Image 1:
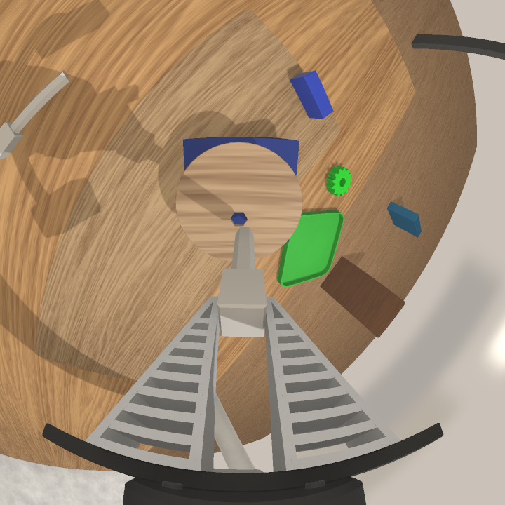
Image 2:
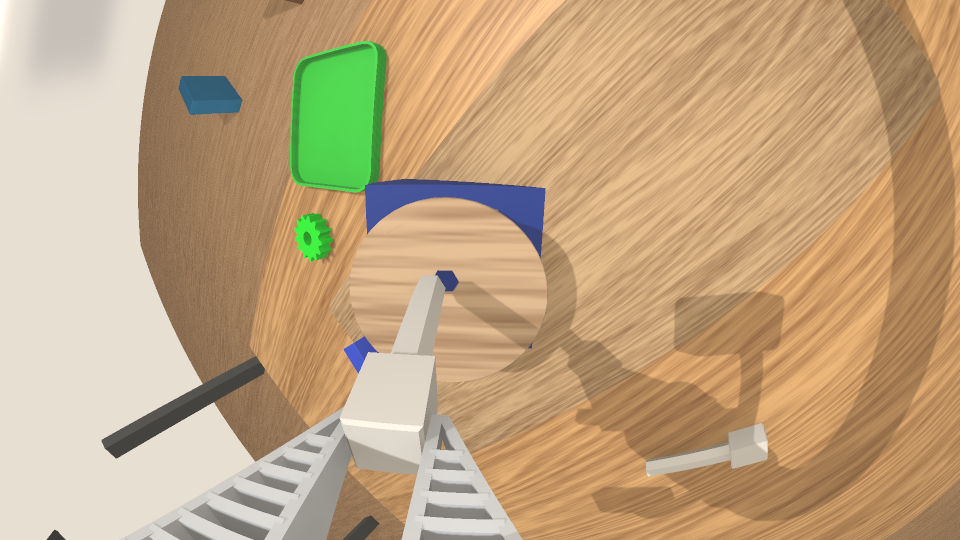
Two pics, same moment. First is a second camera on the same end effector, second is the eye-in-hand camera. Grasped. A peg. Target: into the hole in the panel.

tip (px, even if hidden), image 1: (244, 234)
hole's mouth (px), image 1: (238, 219)
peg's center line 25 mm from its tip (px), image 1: (244, 248)
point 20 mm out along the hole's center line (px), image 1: (238, 229)
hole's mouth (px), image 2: (445, 282)
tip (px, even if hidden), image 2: (430, 287)
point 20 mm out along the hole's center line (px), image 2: (440, 297)
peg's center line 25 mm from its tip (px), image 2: (422, 313)
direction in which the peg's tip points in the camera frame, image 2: [0.00, -0.38, 0.92]
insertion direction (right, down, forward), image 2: [0.01, -0.33, 0.95]
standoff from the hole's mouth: 19 mm
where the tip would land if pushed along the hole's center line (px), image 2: (435, 273)
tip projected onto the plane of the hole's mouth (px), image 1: (244, 224)
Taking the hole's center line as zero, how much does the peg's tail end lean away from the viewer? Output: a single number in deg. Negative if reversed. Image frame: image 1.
-3
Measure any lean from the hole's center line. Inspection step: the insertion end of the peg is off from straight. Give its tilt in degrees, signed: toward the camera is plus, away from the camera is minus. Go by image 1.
-3°
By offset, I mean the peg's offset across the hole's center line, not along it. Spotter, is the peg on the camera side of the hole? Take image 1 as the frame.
No
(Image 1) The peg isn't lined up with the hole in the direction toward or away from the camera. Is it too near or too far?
Too far
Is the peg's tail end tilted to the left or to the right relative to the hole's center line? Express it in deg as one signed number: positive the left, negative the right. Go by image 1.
1
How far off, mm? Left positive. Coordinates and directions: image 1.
-5 mm
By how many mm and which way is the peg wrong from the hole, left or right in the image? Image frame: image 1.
5 mm right
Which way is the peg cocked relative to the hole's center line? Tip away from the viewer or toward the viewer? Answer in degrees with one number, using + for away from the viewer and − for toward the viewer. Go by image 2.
-3
